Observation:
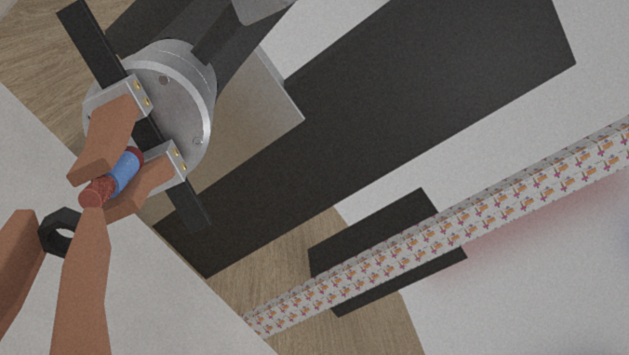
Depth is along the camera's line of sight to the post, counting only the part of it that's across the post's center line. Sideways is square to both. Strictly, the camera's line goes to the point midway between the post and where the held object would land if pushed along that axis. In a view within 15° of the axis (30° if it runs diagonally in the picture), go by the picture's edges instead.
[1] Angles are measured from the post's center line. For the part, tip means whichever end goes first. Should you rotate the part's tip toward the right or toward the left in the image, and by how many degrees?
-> Toward the right, 13.9°
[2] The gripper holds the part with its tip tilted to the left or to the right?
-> The tip is tilted to the left.
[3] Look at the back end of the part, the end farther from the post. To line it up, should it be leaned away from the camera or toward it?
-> Toward it
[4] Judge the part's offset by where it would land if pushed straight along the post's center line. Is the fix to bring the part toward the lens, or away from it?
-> Toward the lens, 2.9 mm.
